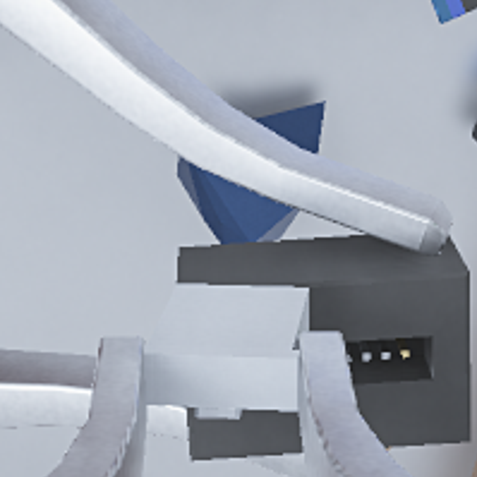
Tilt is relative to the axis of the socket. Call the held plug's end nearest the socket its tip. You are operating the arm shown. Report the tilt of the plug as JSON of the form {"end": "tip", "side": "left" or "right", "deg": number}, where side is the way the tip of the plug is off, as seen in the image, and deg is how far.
{"end": "tip", "side": "right", "deg": 9}
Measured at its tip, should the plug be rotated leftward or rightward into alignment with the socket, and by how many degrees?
Leftward, 9°
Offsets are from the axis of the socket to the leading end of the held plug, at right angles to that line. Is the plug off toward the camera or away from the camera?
toward the camera
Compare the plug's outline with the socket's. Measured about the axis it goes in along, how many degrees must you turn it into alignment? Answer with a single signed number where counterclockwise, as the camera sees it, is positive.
+3 degrees
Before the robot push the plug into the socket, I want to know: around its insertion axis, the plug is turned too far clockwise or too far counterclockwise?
Too far clockwise
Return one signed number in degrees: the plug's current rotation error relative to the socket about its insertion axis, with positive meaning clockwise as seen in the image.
3
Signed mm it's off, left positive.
11.2 mm
